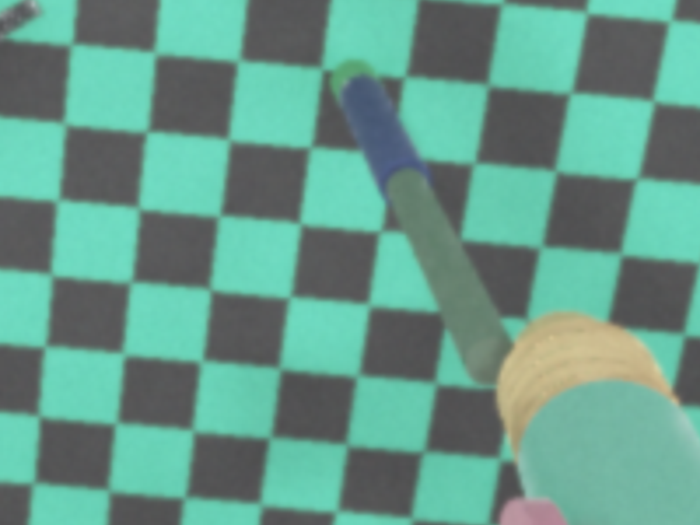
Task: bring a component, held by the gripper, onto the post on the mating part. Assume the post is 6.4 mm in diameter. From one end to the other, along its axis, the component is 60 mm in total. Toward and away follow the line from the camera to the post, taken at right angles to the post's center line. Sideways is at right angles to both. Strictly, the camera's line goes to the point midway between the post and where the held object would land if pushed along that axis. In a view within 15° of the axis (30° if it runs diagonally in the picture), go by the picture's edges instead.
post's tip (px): (494, 367)
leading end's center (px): (563, 357)
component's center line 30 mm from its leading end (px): (628, 505)
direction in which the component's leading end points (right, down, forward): [0.11, -0.24, 0.97]
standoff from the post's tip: 1 mm
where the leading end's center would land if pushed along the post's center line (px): (562, 354)
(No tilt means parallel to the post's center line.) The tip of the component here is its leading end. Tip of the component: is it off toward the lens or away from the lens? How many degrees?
Away from the lens, 4°
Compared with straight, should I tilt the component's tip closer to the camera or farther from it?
Closer to the camera.
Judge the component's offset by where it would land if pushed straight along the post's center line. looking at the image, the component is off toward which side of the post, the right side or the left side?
the right side
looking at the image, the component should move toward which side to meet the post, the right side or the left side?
the left side
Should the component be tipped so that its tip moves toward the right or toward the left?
Its tip should move toward the left.
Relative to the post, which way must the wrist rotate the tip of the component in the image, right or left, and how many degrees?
Left, 4 degrees
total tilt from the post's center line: 6°
